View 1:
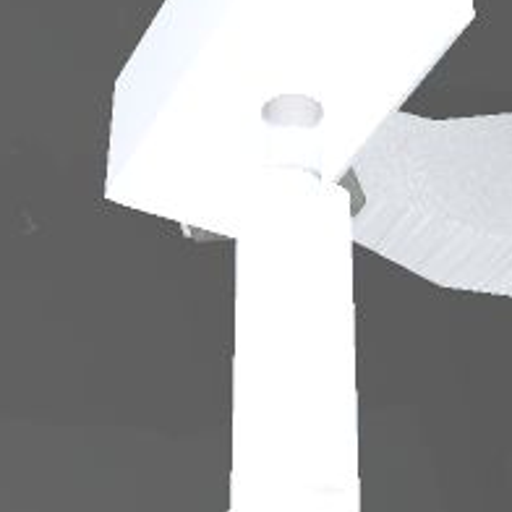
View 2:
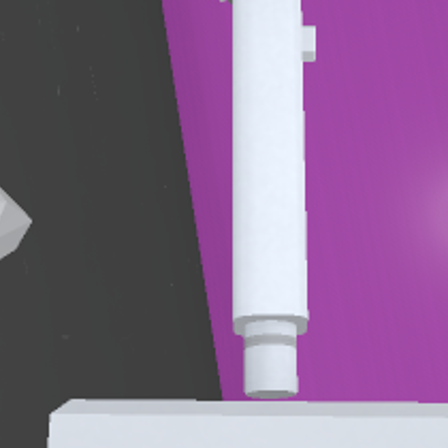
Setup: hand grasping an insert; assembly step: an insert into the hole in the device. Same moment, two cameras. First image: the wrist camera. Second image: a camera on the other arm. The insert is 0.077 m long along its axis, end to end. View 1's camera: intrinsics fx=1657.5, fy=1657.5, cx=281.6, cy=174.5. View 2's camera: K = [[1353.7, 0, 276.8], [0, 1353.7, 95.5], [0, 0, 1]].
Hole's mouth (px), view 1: (292, 115)
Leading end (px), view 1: (293, 143)
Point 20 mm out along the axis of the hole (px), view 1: (293, 305)
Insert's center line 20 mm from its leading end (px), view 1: (294, 339)
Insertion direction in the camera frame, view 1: [0.00, -0.77, 0.64]
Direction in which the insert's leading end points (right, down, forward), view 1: [0.00, -0.79, 0.62]
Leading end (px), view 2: (271, 394)
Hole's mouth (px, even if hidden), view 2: (288, 416)
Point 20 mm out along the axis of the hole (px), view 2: (289, 199)
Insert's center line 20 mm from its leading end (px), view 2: (268, 178)
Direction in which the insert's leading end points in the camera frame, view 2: [0.01, 0.93, -0.38]
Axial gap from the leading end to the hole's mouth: 1.7 mm
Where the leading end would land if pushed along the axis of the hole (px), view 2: (270, 414)
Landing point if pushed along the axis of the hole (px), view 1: (293, 128)

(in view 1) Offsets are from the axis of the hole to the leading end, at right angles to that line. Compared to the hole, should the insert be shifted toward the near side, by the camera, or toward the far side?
Toward the near side, 1.8 mm.

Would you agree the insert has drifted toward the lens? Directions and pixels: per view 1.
No
